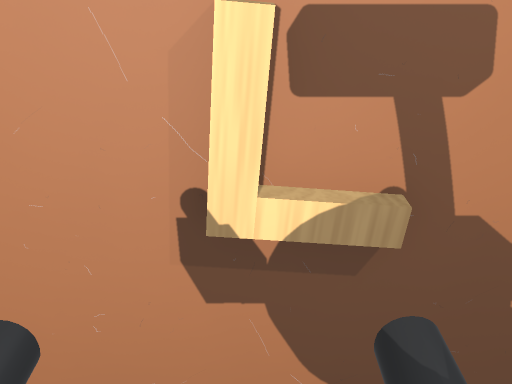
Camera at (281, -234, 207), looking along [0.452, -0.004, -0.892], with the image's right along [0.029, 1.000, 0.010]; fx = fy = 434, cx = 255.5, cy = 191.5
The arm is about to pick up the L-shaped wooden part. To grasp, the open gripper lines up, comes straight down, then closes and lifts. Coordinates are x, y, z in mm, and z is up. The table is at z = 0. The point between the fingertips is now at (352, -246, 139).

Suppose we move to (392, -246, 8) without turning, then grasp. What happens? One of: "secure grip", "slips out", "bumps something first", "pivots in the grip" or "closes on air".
bumps something first

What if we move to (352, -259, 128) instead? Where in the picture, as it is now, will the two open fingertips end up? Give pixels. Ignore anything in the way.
(5, 311) and (307, 308)

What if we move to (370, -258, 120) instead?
(42, 343) and (307, 340)
